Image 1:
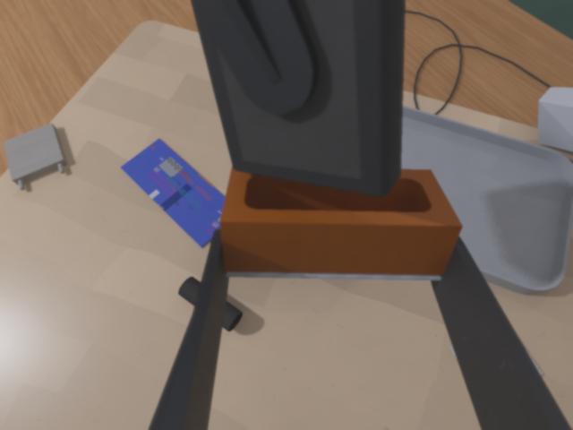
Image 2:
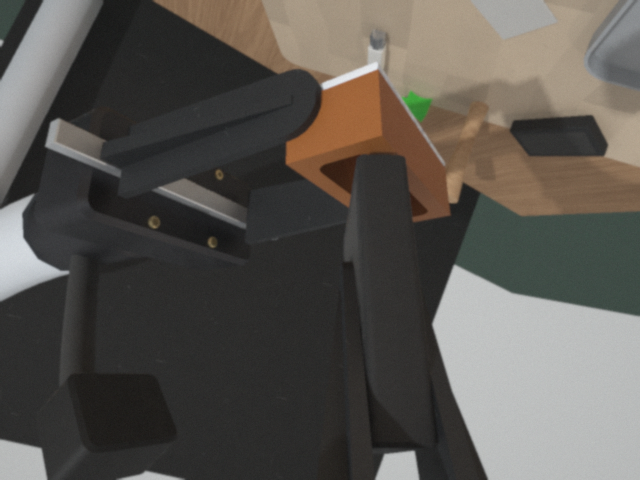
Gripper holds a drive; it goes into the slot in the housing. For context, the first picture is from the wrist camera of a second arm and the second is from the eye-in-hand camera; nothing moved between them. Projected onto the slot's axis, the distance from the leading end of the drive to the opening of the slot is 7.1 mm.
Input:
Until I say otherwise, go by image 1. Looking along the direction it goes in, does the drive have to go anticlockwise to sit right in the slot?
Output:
Yes
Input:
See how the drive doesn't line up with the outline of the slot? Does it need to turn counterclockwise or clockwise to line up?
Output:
counterclockwise
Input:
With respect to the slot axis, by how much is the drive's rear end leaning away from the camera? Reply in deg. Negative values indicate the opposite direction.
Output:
3.6
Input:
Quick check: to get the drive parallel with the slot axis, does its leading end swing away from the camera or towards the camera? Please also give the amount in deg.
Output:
away, 3.6°
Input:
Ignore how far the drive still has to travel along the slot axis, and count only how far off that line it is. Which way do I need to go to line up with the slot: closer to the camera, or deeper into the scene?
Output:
Deeper into the scene.
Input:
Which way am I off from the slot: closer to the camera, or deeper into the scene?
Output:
Closer to the camera.
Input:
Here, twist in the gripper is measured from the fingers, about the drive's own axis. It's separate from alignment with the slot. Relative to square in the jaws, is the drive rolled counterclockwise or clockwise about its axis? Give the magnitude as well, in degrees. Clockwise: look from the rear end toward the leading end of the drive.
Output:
clockwise, 0.8°
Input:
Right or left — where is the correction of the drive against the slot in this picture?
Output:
Right
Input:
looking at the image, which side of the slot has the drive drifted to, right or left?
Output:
left
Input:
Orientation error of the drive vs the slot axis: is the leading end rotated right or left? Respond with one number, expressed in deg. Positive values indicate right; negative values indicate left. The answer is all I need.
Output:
10.2
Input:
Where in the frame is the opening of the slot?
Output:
(336, 192)
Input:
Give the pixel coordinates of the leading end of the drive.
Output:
(310, 173)
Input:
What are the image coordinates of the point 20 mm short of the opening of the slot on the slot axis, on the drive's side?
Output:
(343, 134)
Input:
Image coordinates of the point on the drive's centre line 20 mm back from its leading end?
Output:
(301, 108)
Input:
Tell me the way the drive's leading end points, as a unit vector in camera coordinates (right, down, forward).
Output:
[0.15, 0.82, 0.55]
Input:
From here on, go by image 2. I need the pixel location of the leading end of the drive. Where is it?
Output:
(369, 205)
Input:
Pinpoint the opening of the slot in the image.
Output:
(380, 193)
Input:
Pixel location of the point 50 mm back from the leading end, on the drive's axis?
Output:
(379, 364)
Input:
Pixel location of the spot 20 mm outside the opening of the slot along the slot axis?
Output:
(383, 249)
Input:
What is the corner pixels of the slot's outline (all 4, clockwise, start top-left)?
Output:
(313, 167), (370, 151), (430, 213), (386, 222)
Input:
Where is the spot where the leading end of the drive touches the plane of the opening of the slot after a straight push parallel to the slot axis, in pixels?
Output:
(368, 184)
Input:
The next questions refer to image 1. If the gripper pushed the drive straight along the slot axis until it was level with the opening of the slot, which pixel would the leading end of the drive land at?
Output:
(308, 193)
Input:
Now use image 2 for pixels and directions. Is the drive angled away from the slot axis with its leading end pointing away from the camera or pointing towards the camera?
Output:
away
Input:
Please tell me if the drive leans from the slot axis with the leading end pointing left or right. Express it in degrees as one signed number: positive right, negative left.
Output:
-0.8
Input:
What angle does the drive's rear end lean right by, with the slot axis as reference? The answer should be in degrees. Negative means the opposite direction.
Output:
0.8
